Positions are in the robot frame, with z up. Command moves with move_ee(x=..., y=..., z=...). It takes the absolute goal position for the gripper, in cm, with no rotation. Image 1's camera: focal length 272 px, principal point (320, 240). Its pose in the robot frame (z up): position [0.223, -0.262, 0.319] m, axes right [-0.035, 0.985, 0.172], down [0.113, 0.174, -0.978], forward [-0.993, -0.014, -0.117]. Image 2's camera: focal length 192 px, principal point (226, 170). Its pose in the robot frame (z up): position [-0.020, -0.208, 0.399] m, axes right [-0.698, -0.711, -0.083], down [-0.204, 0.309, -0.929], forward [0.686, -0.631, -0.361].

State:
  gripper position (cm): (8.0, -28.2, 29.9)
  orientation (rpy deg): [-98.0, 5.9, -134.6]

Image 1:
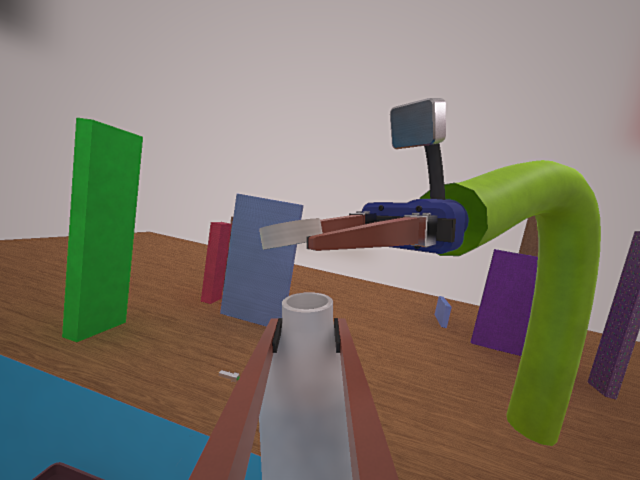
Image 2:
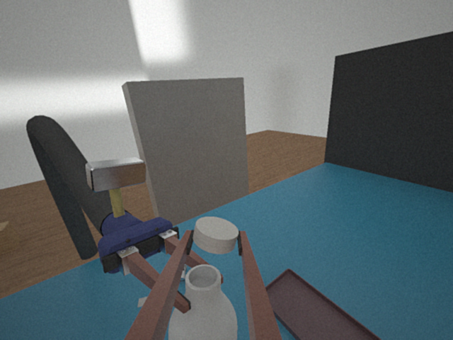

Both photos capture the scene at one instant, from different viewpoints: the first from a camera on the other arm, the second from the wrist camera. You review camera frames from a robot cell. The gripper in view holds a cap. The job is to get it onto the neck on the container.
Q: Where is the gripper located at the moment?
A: (8.0, -28.2, 29.9)

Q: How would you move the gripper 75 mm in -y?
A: move_ee(x=8.0, y=-35.7, z=29.9)
